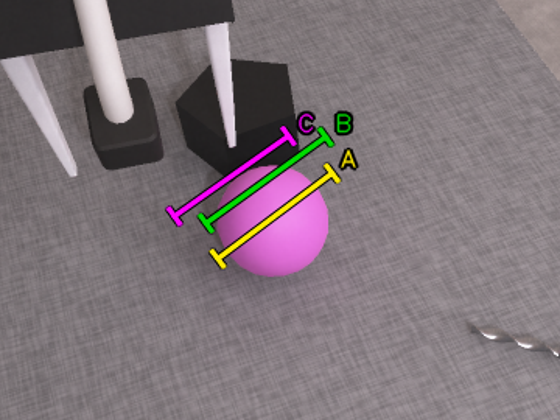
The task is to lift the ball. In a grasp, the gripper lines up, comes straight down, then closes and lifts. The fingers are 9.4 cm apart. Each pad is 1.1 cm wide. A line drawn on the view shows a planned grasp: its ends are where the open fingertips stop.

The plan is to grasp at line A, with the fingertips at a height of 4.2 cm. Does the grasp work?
Yes
